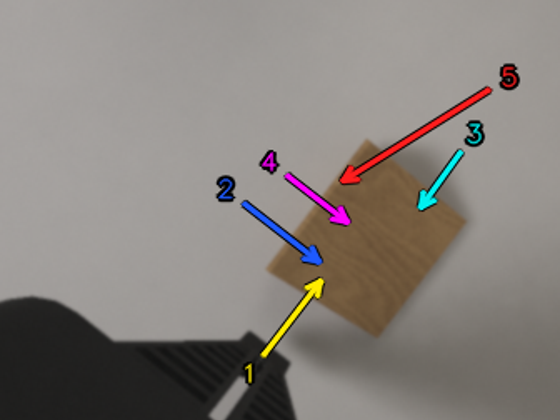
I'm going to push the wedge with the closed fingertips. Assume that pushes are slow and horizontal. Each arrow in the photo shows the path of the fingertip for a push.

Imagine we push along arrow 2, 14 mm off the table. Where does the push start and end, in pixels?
From (244, 203) to (318, 261)

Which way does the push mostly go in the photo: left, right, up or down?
right

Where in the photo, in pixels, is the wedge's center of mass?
(359, 232)

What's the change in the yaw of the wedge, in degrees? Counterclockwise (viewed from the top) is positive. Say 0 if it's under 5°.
28
